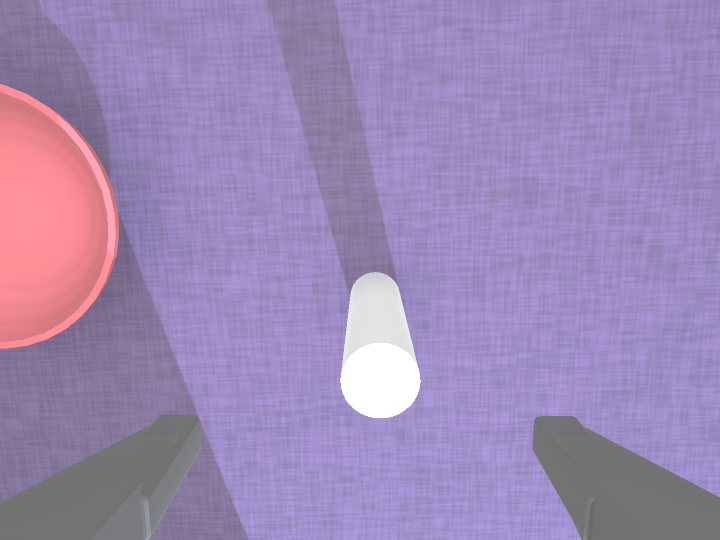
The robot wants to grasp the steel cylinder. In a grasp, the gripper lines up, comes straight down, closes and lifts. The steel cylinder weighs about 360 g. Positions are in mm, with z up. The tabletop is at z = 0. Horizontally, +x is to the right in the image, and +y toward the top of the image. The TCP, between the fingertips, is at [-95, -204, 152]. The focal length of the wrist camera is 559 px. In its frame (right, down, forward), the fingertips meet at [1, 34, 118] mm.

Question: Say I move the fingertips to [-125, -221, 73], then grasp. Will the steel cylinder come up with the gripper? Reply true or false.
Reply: false

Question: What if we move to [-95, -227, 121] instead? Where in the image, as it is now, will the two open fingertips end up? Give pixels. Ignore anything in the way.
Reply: [238, 456] and [494, 457]

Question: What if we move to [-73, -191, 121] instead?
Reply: [319, 330] and [588, 331]
